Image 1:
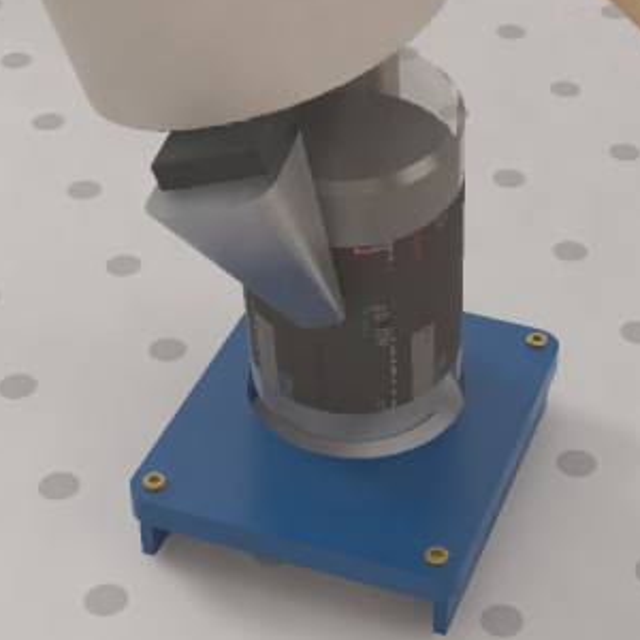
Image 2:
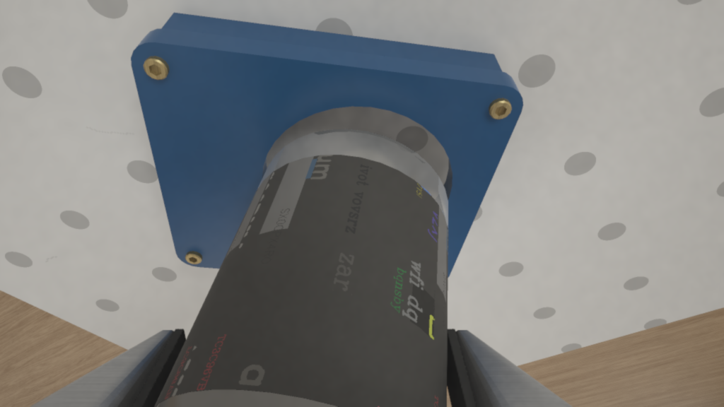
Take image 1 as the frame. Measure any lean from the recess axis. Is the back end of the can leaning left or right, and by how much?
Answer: Left, 2°
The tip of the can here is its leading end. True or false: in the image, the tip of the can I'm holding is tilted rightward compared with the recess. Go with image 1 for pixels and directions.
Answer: True
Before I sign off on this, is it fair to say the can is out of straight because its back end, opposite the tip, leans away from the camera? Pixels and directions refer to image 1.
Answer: No
